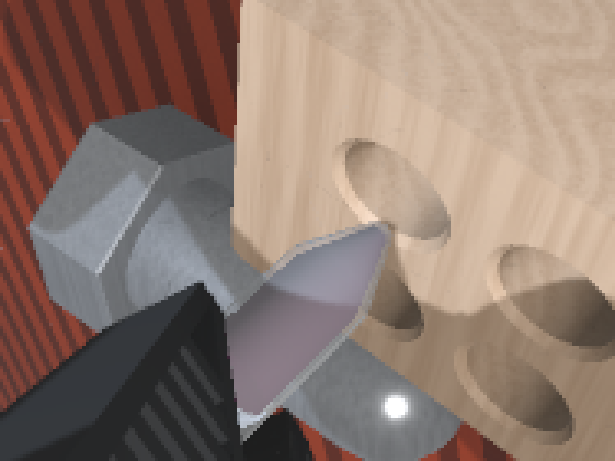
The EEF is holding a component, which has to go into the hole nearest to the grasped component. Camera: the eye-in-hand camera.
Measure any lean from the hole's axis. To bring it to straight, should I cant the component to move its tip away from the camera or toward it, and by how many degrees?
Tip toward the camera, 2°
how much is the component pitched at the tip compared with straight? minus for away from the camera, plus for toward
-2°
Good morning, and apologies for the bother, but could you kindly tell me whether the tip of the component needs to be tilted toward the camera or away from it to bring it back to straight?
Toward
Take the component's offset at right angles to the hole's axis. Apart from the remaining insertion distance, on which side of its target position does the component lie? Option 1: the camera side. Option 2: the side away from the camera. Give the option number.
2
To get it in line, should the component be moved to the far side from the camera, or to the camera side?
To the camera side, 6.3 mm.
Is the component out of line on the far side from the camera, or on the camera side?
On the far side from the camera, 6.3 mm.
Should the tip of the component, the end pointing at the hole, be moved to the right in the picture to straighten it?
No
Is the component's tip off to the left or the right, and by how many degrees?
The right, 3°
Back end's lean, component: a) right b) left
b
